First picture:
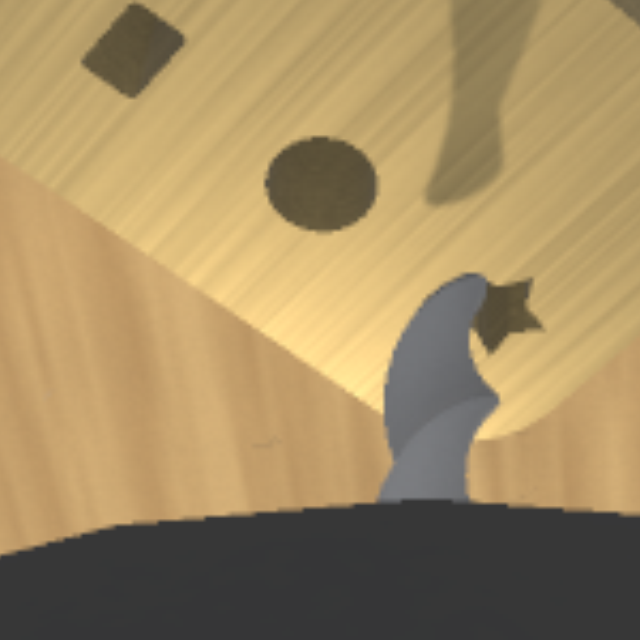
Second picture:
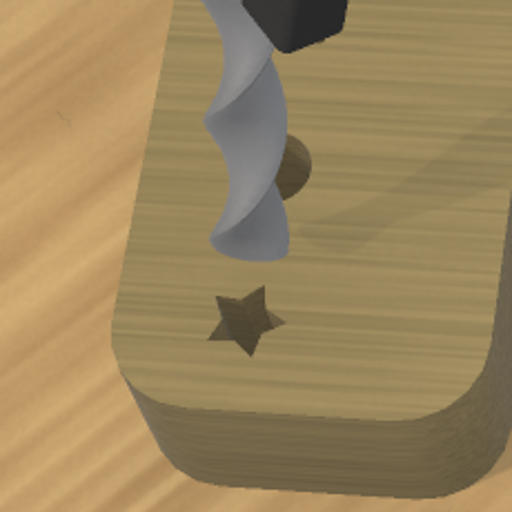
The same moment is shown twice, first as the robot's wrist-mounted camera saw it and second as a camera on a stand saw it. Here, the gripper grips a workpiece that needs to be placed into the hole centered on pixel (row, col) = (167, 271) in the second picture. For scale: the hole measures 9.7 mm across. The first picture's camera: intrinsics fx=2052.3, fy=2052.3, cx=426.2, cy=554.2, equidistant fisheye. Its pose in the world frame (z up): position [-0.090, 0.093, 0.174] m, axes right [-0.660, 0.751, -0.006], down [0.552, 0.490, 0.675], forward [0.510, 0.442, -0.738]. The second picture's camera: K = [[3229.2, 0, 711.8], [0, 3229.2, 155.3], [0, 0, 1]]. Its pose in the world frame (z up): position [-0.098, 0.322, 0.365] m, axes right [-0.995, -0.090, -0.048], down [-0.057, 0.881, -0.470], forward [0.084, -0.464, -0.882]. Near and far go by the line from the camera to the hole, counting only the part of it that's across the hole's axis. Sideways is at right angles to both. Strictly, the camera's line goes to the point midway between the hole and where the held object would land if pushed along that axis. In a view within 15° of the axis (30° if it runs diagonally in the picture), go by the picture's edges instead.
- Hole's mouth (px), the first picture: [321, 185]
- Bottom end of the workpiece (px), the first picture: [446, 310]
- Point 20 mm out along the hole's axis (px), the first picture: [309, 320]
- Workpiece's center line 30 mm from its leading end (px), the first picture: [437, 479]
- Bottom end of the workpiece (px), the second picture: [249, 246]
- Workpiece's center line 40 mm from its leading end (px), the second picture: [242, 35]
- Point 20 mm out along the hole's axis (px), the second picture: [242, 86]
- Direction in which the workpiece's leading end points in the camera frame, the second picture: [-0.10, 0.58, 0.81]
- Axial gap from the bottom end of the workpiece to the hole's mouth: 6.6 mm
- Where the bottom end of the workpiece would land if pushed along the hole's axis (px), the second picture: [259, 270]
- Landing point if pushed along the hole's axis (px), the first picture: [446, 267]

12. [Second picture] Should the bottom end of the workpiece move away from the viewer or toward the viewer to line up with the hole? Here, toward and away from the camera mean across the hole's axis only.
Away

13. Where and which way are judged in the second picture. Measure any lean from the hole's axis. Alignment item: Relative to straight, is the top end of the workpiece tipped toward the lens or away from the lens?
The top end is tipped 4° away from the lens.

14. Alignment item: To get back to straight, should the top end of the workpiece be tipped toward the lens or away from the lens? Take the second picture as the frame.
The top end should be tipped 4° toward the lens.

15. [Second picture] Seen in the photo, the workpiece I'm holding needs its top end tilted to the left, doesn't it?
Yes

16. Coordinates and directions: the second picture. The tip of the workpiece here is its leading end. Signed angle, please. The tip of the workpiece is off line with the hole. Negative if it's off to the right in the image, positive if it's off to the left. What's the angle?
11°

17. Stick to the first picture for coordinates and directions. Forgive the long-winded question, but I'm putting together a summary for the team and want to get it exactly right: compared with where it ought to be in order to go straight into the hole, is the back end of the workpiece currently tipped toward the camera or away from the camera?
Toward

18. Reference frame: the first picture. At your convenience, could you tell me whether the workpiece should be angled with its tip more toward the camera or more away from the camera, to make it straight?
Toward

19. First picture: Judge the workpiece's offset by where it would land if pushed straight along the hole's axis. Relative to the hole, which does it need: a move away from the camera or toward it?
toward

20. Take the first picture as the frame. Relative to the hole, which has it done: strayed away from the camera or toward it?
away
